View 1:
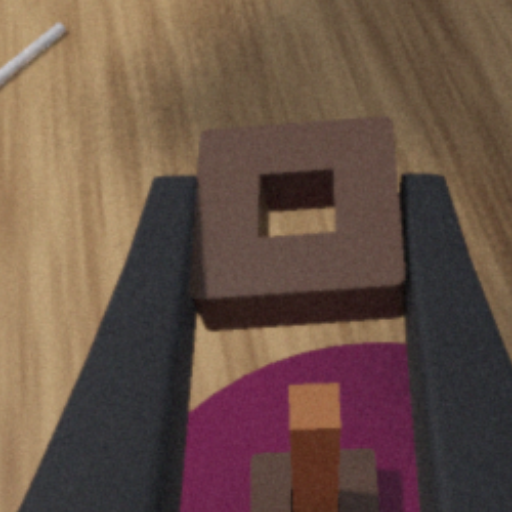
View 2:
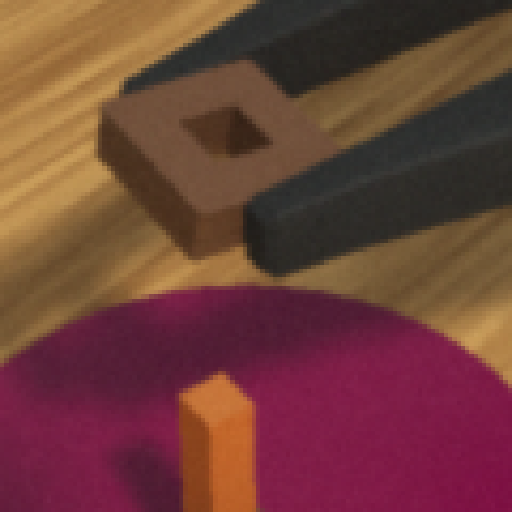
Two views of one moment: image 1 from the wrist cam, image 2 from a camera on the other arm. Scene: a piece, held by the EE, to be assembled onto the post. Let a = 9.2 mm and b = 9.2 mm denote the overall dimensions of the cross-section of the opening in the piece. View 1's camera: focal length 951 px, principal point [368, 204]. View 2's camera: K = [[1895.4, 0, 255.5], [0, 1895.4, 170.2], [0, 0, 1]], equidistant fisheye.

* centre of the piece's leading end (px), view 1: [304, 239]
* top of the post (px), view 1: [314, 405]
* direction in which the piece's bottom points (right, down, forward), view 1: [0.06, 0.56, 0.83]
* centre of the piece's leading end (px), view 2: [217, 181]
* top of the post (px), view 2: [215, 399]
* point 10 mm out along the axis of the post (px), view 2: [214, 352]
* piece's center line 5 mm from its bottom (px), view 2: [222, 153]
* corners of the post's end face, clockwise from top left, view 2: [178, 395], [221, 372], [253, 403], [209, 427]
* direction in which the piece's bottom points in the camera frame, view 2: [-0.16, 0.76, 0.63]
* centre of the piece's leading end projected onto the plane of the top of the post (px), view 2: [223, 402]
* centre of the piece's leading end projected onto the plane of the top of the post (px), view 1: [307, 409]
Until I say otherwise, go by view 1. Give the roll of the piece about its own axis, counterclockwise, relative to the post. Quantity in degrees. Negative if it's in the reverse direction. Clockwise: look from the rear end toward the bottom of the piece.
-1
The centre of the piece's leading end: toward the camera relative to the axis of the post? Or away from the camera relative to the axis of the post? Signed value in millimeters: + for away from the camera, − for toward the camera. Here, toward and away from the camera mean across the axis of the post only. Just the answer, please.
-0.6
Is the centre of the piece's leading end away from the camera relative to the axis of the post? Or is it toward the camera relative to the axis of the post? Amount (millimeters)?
toward, 0.6 mm
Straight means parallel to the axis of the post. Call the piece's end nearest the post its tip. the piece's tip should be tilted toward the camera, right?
yes
